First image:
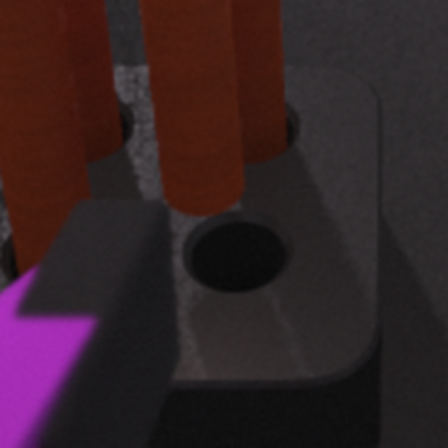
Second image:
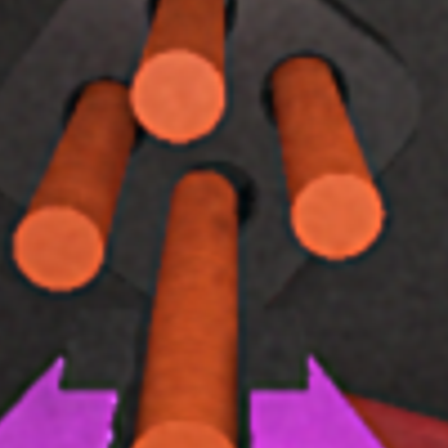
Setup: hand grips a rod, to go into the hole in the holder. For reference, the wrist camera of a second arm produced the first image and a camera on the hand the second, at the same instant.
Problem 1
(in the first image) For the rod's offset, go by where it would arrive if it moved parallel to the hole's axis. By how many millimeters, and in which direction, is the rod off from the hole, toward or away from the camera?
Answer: 2 mm away from the camera
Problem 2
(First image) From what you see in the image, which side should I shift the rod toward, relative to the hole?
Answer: The right
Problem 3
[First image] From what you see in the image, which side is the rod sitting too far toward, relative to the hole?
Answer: The left
